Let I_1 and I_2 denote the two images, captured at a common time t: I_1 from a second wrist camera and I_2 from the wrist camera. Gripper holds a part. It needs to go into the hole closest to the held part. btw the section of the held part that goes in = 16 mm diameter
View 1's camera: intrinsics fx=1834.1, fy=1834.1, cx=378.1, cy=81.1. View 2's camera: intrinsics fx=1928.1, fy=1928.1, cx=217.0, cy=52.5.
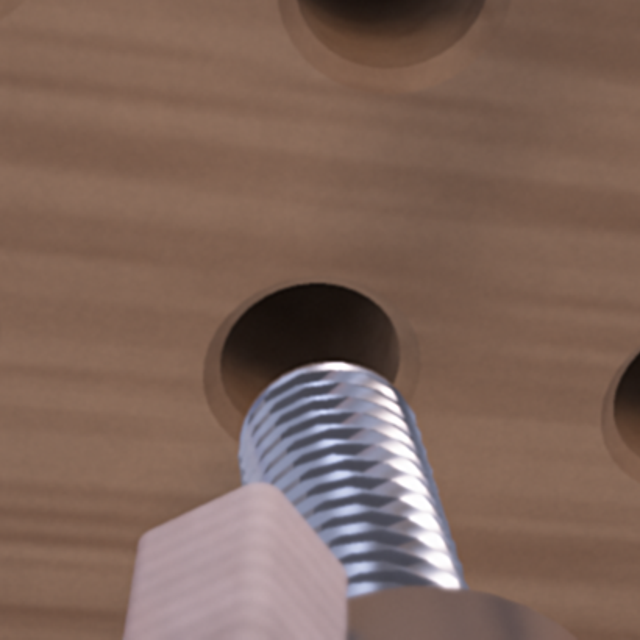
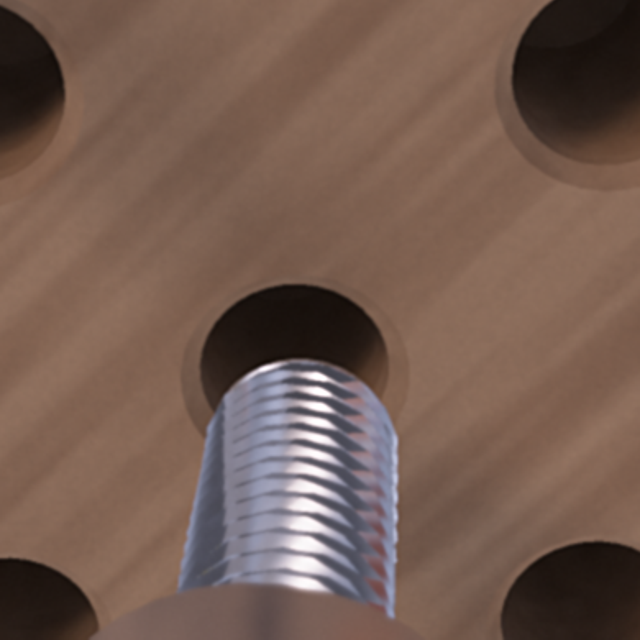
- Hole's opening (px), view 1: (312, 371)
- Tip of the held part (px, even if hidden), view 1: (326, 438)
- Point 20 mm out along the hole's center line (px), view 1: (339, 503)
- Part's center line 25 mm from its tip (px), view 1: (362, 604)
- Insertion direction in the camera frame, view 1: [-0.14, -0.41, 0.90]
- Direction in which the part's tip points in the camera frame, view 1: [-0.13, -0.31, 0.94]
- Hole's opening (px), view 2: (295, 378)
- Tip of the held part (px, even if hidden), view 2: (302, 440)
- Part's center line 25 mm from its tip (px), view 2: (285, 609)
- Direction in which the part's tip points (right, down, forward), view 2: [0.09, -0.29, 0.95]
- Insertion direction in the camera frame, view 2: [0.00, -0.34, 0.94]
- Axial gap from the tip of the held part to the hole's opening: 10.4 mm
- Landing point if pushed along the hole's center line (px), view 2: (297, 378)
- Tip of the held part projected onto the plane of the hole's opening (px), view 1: (313, 373)
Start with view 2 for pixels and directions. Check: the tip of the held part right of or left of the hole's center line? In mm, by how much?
Right, 0.2 mm
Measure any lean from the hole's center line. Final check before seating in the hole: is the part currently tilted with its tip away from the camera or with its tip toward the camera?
It is tilted with its tip 3° away from the camera.
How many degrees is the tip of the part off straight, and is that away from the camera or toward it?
3°, away from the camera
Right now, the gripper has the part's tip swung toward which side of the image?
Right
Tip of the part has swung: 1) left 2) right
2
